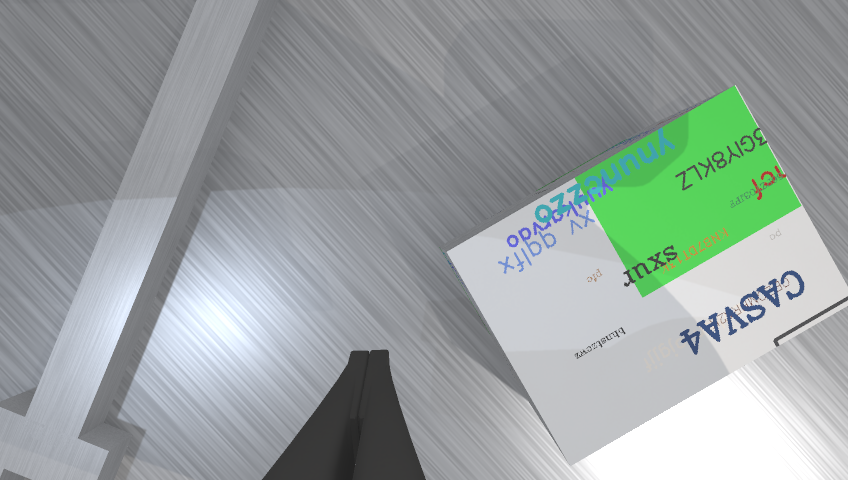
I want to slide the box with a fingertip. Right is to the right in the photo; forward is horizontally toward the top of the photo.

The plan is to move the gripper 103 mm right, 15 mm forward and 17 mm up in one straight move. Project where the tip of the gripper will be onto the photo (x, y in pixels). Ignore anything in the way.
[727, 338]

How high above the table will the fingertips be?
55 mm

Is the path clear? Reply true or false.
false

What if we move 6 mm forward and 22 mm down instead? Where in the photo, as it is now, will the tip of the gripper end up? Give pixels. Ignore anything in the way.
[378, 334]

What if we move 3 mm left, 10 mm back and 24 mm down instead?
[369, 375]

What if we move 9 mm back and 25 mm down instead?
[379, 370]
